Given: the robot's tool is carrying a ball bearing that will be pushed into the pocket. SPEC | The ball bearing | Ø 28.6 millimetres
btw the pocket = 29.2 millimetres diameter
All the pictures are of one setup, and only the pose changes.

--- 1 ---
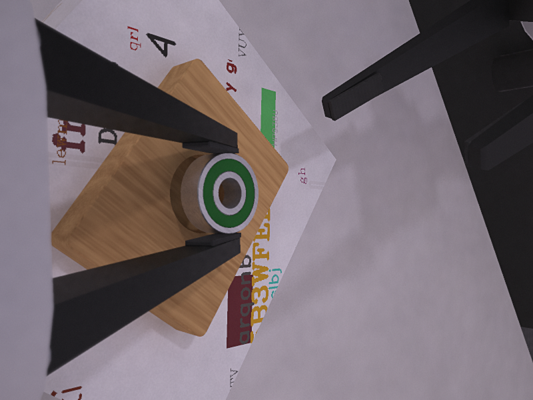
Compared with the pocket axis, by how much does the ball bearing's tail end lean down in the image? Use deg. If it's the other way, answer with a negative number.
0

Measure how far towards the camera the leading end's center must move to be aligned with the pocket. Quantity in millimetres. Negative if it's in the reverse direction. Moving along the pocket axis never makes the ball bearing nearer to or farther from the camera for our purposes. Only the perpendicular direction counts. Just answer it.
0.0

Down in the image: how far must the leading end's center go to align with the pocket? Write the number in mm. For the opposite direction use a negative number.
0.0

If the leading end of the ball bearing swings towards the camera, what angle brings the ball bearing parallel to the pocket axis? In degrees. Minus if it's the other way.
0
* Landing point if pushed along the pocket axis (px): (202, 193)

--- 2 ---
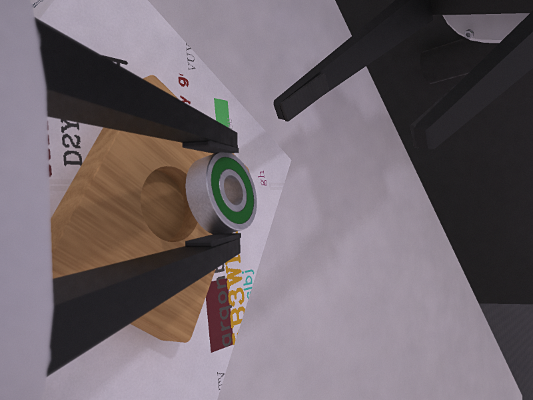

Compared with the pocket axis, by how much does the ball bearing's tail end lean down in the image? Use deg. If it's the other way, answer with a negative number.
-6

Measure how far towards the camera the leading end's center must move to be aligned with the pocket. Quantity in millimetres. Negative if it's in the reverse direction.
2.1

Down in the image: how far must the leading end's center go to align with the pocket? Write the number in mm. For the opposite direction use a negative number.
0.1

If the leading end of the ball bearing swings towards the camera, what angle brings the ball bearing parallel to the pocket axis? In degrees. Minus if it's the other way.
-7
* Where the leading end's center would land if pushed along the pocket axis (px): (176, 202)

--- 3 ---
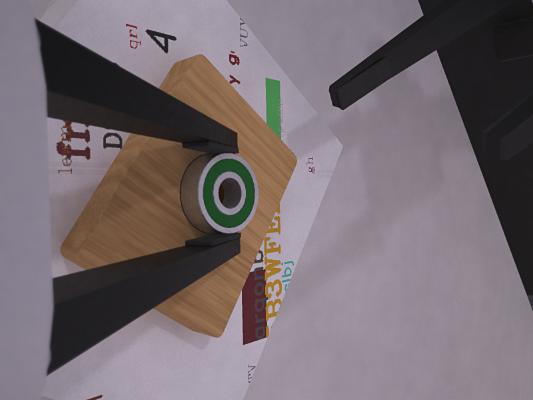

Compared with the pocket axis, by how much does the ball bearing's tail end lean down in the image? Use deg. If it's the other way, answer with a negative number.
0

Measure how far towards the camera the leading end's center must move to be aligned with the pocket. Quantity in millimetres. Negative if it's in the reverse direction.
0.0

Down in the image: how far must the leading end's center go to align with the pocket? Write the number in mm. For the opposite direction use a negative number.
0.0

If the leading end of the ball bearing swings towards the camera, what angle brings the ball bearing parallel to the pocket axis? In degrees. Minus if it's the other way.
0
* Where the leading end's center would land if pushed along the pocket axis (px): (212, 193)

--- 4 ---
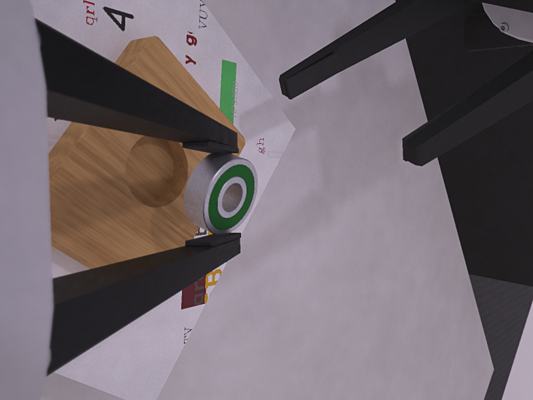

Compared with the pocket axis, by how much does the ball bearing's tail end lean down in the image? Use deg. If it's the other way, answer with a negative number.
12

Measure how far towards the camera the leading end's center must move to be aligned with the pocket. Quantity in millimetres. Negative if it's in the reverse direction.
5.4

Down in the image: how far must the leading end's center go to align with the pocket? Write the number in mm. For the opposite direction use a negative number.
-4.7

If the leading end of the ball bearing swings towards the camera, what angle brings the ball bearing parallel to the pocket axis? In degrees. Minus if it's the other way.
-7
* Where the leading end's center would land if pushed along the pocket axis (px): (168, 183)

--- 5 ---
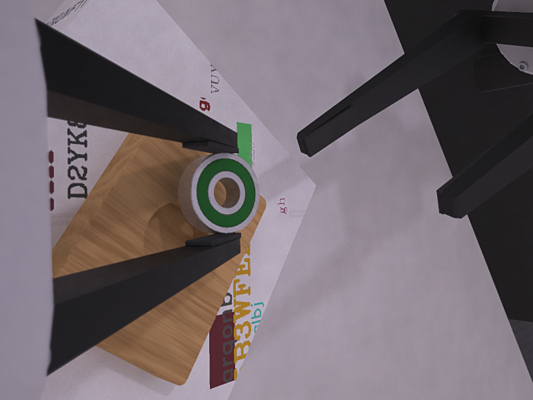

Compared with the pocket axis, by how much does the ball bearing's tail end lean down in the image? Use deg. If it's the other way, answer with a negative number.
-1

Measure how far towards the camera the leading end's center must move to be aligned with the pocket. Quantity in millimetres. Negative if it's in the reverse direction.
7.7

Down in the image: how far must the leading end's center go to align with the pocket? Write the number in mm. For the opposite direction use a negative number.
17.3

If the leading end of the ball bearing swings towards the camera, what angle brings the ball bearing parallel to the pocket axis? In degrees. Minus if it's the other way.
10
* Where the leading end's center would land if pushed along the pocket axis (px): (195, 195)
